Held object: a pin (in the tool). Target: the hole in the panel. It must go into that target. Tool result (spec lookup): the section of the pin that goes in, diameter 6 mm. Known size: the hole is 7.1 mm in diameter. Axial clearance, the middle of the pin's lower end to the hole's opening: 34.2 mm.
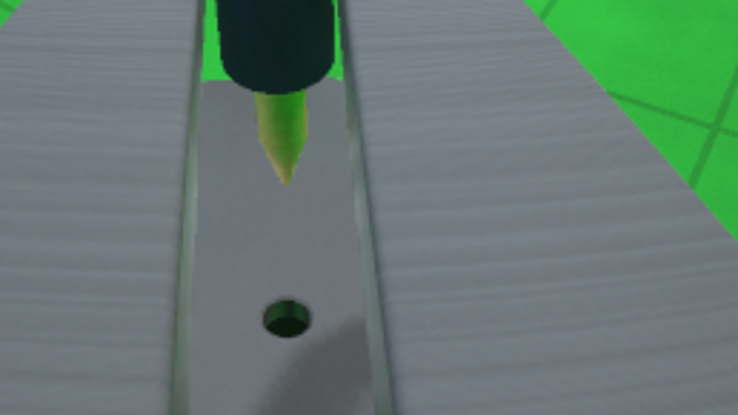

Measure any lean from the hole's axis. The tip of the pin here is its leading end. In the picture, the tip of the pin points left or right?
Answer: right
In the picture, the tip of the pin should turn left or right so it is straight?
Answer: left
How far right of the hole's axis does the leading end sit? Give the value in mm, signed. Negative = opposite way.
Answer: 0.3
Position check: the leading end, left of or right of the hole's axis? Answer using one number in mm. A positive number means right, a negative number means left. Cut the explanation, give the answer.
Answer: 0.3
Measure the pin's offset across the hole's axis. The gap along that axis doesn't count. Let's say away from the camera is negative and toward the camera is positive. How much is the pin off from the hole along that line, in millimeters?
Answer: +3.6 mm
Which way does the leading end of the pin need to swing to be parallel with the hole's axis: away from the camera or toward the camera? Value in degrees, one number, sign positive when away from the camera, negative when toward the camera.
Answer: -0.6
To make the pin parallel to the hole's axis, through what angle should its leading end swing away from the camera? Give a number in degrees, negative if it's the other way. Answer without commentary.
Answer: -0.6
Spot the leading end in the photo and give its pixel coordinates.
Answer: [286, 183]
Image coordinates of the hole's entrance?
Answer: [286, 316]
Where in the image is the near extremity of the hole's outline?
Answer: [287, 335]
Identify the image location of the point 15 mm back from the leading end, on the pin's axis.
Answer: [280, 98]
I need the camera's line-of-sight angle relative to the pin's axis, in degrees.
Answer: 41.9 degrees
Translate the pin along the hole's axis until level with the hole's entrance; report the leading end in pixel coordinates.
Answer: [289, 336]
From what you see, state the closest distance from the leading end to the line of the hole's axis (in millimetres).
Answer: 3.6 mm
